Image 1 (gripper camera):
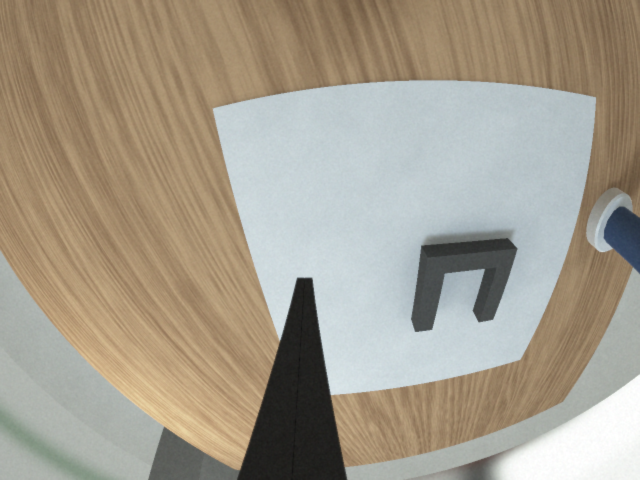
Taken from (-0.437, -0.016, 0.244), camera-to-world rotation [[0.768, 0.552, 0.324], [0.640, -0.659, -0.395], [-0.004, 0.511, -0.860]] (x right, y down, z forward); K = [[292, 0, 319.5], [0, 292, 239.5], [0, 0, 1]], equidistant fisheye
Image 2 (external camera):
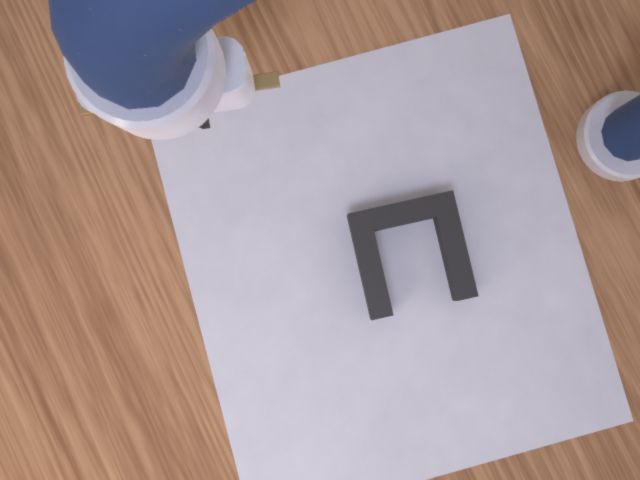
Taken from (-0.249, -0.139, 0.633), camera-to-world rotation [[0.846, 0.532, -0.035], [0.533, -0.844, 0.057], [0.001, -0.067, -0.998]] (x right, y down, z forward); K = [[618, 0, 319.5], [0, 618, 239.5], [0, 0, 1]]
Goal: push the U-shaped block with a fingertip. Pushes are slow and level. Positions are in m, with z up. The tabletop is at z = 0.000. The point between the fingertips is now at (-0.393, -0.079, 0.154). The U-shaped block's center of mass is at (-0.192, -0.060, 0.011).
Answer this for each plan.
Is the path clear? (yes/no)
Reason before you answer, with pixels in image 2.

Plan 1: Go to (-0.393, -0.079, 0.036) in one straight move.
Path of the gripper's tip: (205, 119) to (227, 151)
Height above the table: 0.154 m to 0.036 m
Nothing is in the way.
Answer: yes
